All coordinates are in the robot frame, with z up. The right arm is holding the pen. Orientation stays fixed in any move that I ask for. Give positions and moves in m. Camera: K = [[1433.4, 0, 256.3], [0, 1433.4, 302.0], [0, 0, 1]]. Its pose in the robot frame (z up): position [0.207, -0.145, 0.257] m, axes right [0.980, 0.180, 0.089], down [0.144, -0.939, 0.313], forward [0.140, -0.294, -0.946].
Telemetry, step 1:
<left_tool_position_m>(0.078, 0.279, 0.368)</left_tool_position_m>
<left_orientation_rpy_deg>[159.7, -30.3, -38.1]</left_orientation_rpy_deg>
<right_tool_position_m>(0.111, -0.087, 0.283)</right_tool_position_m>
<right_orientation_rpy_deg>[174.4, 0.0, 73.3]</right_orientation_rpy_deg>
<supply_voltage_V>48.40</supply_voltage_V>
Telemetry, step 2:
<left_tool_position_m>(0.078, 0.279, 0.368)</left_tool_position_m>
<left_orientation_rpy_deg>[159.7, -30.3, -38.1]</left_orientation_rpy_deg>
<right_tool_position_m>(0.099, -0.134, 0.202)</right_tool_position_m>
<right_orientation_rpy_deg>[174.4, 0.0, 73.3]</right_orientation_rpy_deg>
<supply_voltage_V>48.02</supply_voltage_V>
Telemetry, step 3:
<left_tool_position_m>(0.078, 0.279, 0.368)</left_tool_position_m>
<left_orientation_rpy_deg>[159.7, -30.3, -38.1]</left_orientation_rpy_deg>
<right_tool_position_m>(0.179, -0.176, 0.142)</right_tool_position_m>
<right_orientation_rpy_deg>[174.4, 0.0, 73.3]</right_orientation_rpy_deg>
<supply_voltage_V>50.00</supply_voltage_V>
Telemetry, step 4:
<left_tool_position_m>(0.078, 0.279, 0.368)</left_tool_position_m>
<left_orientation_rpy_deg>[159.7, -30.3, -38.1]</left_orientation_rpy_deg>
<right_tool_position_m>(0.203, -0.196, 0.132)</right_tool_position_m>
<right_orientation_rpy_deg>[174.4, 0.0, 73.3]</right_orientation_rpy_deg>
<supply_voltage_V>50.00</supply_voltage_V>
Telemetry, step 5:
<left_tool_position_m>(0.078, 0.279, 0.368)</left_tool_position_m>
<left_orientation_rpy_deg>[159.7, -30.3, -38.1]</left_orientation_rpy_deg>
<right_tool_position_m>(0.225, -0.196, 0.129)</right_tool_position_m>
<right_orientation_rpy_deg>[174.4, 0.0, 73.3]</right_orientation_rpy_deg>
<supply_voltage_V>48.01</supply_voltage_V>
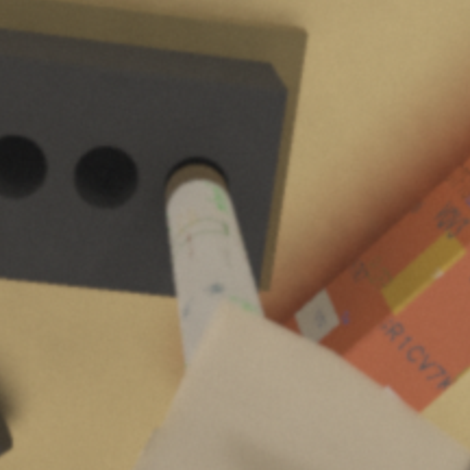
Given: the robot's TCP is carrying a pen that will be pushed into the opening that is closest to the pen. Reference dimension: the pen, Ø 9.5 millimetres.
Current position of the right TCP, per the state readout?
(0.225, -0.196, 0.129)
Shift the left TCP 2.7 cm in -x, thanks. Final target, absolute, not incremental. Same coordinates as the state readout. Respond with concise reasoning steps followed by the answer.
Now at (0.078, 0.279, 0.368)
Move by (-0.027, 0.000, 0.000)
x: 0.078 - 0.027 = 0.051
y: 0.279 + 0.000 = 0.279
z: 0.368 + 0.000 = 0.368
Answer: (0.051, 0.279, 0.368)
